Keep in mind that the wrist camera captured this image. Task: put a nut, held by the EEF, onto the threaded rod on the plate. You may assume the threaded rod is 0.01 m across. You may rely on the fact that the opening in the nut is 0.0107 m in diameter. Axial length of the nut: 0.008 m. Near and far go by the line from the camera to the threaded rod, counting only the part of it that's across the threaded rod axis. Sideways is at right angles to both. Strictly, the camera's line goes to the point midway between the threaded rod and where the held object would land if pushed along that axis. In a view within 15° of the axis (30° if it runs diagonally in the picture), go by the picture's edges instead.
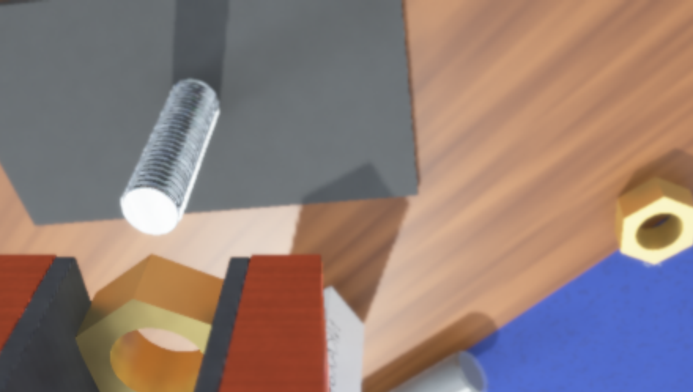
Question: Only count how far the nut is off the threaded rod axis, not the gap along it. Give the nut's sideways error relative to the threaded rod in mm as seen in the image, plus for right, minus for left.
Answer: +8 mm
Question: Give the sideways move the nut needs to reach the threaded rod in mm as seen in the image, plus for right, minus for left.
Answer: -8 mm
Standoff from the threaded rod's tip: 41 mm
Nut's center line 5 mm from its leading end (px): (166, 345)
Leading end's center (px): (176, 317)
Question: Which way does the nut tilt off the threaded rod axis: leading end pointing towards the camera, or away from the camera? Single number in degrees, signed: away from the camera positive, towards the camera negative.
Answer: 4
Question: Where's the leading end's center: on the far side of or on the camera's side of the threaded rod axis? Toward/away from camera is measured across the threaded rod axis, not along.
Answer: Camera's side
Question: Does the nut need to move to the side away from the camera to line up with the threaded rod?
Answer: Yes
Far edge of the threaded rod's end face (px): (143, 232)
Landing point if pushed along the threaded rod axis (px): (232, 138)
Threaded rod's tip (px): (150, 211)
